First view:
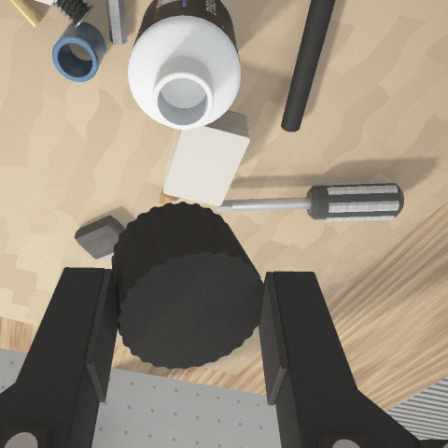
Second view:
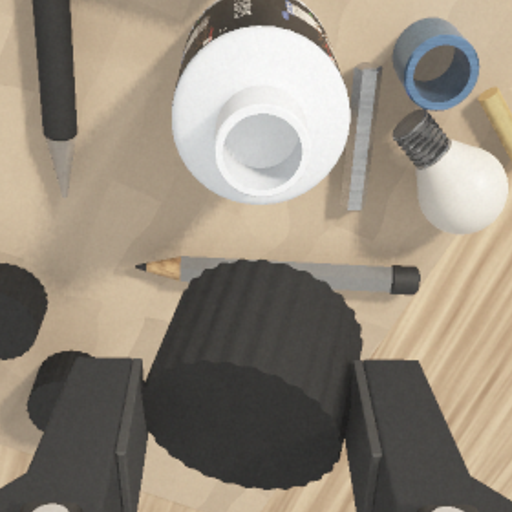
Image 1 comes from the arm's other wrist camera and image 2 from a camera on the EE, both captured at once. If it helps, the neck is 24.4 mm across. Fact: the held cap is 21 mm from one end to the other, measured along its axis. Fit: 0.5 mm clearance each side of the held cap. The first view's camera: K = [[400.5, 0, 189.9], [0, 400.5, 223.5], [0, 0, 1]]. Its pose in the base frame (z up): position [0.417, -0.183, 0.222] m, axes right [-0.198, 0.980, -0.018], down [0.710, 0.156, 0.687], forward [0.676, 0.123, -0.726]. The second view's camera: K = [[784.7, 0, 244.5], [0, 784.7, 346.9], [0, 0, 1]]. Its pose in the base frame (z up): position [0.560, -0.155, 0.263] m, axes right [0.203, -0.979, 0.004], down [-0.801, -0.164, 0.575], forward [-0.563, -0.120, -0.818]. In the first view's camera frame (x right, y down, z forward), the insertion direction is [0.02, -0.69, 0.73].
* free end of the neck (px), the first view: (182, 102)
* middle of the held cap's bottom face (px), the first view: (175, 258)
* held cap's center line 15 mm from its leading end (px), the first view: (188, 296)
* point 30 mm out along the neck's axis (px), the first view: (179, 144)
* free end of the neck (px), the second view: (262, 152)
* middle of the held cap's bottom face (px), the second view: (269, 330)
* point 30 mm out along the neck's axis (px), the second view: (265, 204)
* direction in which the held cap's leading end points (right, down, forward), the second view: [0.24, -0.73, 0.64]
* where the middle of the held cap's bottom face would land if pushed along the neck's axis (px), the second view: (259, 149)
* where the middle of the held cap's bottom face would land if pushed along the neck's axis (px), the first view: (184, 104)
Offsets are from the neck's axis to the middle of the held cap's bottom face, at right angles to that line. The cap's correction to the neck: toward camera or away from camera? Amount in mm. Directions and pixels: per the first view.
Toward camera, 0.7 mm.
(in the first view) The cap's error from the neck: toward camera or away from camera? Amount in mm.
Away from camera, 0.7 mm.
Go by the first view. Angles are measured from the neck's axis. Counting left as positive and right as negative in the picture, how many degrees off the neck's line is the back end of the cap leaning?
-13°
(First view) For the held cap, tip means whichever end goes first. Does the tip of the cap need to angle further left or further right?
Further right
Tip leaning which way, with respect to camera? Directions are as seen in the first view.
Away from the camera.
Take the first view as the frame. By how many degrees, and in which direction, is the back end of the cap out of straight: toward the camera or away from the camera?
14°, toward the camera
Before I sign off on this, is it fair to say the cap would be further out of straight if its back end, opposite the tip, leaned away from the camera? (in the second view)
Yes
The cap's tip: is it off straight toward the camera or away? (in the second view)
Toward, by 12°.
